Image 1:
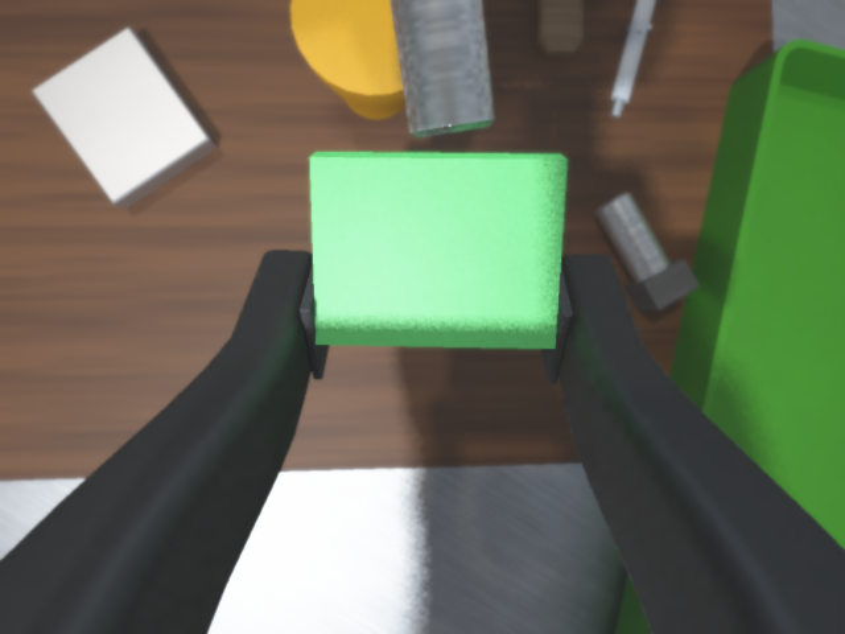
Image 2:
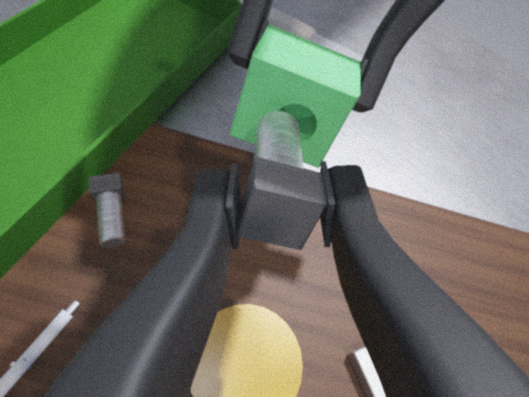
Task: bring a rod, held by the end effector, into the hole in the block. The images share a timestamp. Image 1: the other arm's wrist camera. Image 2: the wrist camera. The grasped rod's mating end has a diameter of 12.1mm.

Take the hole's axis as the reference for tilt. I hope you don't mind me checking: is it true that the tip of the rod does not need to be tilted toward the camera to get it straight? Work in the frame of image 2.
No
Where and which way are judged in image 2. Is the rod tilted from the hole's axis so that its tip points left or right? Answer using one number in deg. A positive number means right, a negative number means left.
-10
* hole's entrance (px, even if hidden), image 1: (421, 158)
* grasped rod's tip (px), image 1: (452, 132)
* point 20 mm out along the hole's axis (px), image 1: (423, 3)
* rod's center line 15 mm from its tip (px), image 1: (437, 16)
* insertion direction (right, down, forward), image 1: [-0.01, 0.98, 0.22]
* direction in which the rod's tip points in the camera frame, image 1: [0.15, 0.94, 0.30]
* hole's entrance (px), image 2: (295, 123)
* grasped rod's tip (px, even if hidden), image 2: (277, 129)
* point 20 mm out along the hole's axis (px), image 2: (285, 165)
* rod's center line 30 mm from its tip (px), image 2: (279, 199)
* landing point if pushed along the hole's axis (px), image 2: (279, 122)
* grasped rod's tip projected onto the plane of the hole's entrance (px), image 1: (452, 159)
